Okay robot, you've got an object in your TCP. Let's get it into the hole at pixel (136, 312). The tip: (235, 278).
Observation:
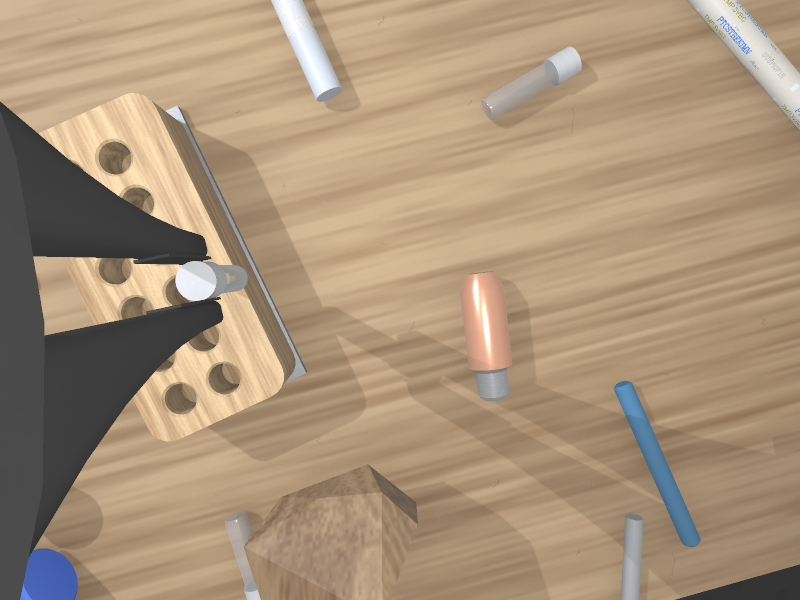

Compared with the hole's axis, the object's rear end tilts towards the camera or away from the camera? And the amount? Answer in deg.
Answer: 0°
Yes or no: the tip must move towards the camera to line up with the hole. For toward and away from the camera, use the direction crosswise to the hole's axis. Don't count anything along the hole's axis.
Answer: no
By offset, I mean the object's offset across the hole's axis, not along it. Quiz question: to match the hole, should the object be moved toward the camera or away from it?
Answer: Away from it
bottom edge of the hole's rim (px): (139, 328)
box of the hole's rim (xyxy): [119, 297, 152, 328]
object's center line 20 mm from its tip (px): (218, 279)
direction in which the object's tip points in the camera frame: [-0.05, -0.06, 1.00]
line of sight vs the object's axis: 15°
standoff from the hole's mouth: 2 mm
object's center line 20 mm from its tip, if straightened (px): (218, 279)
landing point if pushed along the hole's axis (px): (236, 278)
